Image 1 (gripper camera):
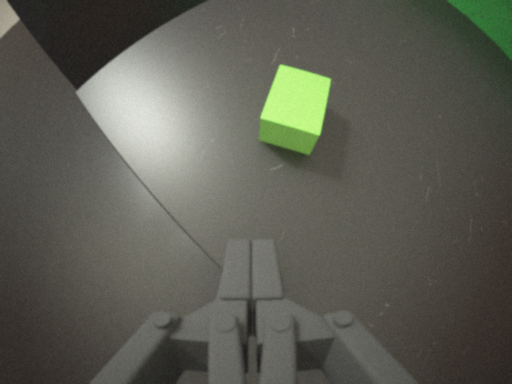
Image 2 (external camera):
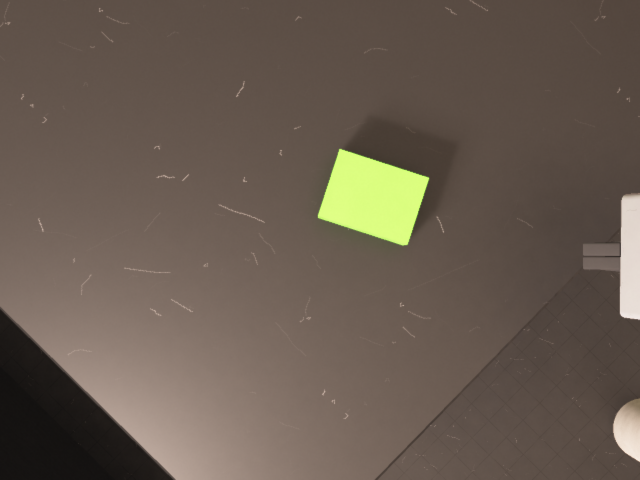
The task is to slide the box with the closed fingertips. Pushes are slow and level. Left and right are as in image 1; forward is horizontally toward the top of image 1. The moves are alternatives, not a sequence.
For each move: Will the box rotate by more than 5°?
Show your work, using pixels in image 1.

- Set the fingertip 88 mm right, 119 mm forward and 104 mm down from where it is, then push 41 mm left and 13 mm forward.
Center of mass: [295, 108]
Path: [341, 132] to [300, 119]
Looking along the push, its line passes 7 mm left of the center of mass.
Pushing on the left turns it clockwise.
Answer: Yes

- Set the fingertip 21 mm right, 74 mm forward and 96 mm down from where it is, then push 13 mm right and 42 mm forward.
Center of mass: [295, 108]
Path: [277, 170] to [289, 127]
The line of the push goes through the center of mass.
That leaves almost no lever to turn it.
Answer: No
